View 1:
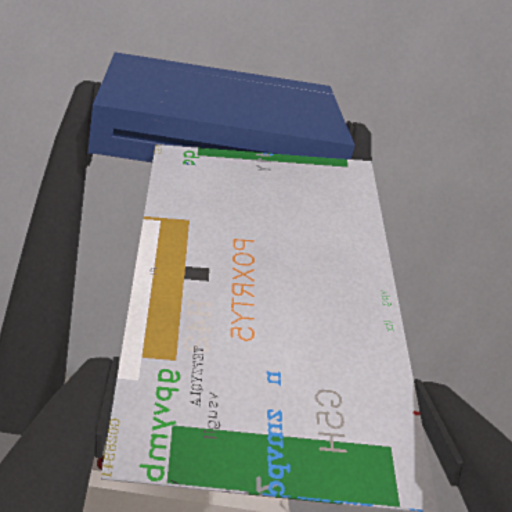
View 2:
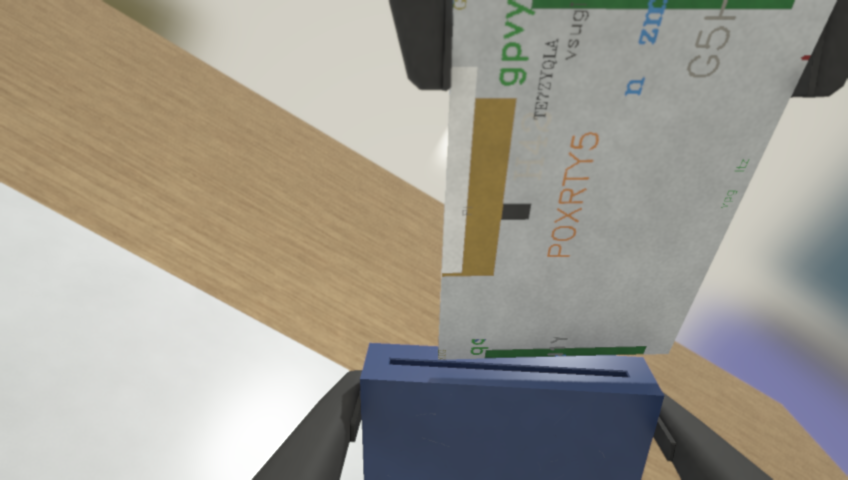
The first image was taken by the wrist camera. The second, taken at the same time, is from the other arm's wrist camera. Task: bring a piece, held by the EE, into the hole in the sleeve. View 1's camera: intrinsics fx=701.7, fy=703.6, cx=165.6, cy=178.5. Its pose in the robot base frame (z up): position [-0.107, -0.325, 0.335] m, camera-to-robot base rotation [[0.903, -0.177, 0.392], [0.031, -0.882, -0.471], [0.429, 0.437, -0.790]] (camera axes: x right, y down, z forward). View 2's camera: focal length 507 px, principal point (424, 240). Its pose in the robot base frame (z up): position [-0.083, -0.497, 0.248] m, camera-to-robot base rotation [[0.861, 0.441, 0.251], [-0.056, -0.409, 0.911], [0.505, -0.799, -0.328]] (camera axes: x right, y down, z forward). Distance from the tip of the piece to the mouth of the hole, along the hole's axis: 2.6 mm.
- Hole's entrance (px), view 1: (219, 149)
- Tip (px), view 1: (262, 153)
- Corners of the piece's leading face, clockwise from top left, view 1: (161, 144), (365, 160), (364, 163), (161, 147)
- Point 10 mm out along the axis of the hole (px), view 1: (219, 167)
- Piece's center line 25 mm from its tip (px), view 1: (263, 224)
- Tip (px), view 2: (553, 355)
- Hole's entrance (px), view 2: (507, 367)
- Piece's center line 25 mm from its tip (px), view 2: (574, 275)
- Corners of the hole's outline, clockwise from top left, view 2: (391, 358), (624, 371), (627, 376), (390, 363)
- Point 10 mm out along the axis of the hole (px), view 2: (511, 331)
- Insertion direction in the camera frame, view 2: [-0.02, 0.91, 0.41]
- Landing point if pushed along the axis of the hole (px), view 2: (552, 364)
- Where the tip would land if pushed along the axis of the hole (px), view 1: (261, 149)
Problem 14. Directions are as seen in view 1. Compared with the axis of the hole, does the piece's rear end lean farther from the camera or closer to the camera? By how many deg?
14° farther
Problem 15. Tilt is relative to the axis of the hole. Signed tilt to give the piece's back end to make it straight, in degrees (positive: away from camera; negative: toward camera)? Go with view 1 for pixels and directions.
-14°
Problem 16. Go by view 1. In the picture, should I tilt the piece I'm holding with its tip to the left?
Yes
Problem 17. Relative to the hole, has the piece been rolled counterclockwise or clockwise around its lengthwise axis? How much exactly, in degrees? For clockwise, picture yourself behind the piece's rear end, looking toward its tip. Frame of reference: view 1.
6° counterclockwise
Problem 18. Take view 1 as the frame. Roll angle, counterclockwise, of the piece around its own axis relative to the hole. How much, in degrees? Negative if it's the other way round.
+6
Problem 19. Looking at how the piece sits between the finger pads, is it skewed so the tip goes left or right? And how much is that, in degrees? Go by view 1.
1° right
